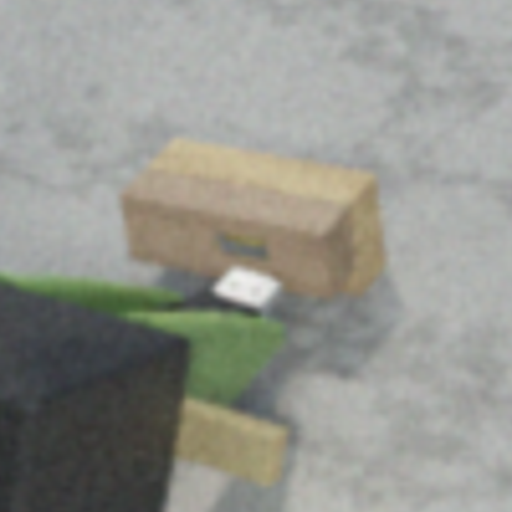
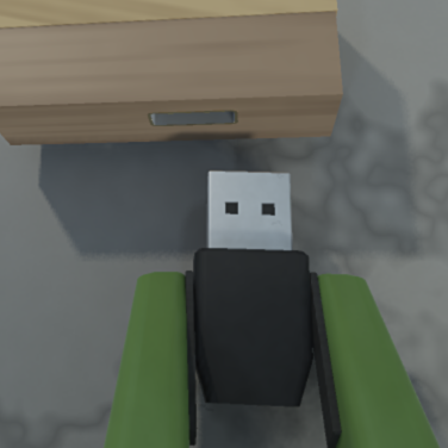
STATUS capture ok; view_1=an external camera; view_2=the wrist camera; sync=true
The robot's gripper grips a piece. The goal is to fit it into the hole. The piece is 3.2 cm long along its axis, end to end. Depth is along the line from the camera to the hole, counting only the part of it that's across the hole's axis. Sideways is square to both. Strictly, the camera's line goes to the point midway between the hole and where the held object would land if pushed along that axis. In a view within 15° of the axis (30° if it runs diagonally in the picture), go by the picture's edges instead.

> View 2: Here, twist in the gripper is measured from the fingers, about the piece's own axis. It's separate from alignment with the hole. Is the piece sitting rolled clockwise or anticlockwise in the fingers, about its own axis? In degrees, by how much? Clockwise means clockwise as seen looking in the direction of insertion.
0°
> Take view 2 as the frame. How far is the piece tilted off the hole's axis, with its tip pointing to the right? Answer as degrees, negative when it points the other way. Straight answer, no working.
1
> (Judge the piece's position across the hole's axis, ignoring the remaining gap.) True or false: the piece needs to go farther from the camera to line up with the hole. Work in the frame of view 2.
False
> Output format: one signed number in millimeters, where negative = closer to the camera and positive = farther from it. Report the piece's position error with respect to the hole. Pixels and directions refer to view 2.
3.0
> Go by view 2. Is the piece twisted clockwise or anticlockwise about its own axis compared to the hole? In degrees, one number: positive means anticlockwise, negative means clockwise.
-6
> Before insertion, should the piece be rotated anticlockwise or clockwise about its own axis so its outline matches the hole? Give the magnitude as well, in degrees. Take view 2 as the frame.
6° anticlockwise
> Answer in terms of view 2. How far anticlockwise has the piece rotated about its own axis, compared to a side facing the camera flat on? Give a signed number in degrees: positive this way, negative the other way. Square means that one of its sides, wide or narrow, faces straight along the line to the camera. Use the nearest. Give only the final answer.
-6
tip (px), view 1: (258,283)
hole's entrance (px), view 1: (243,246)
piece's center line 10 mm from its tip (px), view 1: (235,307)
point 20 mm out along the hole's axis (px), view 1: (199,293)
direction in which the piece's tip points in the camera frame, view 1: [0.39, -0.51, 0.77]
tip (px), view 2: (247,175)
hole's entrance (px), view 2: (193,118)
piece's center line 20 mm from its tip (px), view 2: (249,311)
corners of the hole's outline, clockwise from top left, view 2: (150,113), (234,110), (234,122), (154,125)
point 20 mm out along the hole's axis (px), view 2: (194,249)
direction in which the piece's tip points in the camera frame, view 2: [0.04, -0.93, 0.36]
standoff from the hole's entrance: 0.82 cm
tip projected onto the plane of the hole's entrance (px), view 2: (245,124)
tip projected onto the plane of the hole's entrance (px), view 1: (275,264)
